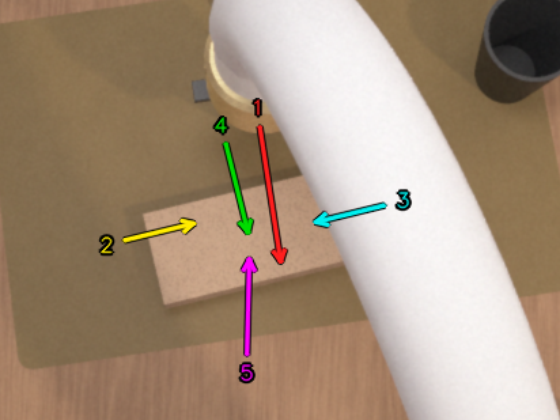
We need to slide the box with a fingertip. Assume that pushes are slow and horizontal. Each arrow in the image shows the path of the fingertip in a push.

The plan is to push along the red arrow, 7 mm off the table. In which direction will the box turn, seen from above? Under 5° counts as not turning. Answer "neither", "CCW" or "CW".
CW

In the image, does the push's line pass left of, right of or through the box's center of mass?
Right of it

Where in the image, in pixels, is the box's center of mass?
(247, 239)

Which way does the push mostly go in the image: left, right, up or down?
down
